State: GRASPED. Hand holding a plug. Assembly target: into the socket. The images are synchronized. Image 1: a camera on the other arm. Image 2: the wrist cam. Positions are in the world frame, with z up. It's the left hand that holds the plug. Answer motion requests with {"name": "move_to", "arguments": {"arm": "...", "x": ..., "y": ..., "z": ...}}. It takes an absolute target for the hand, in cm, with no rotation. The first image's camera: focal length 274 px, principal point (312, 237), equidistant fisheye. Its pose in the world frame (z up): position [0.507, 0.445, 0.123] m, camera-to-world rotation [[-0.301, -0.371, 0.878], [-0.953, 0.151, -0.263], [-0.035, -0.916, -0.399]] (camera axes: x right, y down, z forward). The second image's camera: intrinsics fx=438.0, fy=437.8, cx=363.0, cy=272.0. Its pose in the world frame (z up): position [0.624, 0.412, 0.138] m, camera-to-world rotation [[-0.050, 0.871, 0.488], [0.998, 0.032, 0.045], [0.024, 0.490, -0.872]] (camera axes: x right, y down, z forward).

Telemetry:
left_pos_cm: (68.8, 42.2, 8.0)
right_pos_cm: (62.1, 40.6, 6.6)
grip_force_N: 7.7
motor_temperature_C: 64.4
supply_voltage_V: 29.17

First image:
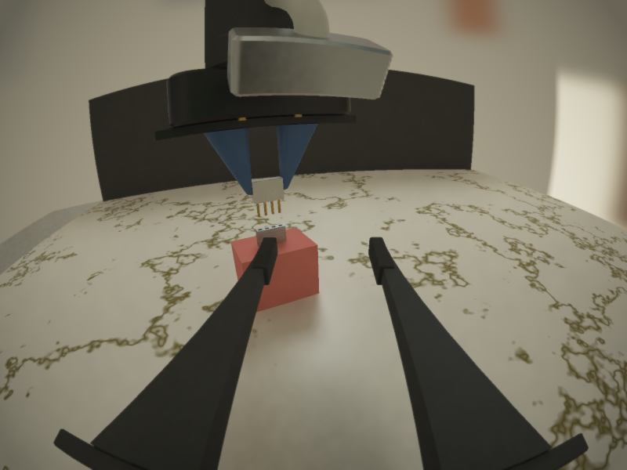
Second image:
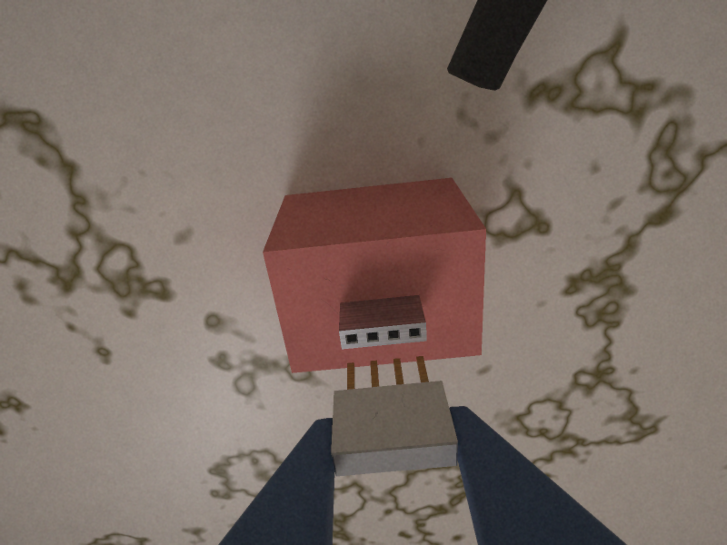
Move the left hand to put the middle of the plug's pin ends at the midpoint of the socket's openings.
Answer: {"name": "move_to", "arguments": {"arm": "left", "x": 68.8, "y": 42.2, "z": 7.0}}
